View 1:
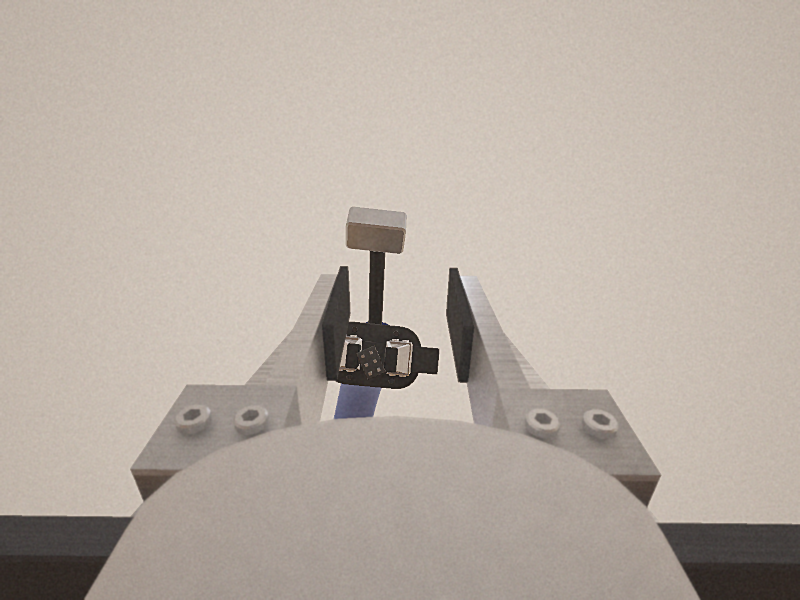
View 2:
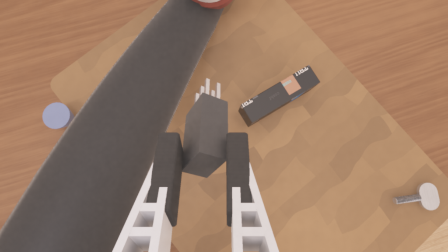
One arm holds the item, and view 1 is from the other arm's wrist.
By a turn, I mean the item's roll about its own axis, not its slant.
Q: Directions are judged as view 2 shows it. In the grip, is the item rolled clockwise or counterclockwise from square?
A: Clockwise

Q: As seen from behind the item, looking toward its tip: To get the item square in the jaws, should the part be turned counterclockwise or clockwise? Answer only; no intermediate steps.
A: Counterclockwise

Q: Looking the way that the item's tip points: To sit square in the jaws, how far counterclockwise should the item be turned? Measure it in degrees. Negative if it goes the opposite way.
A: 29
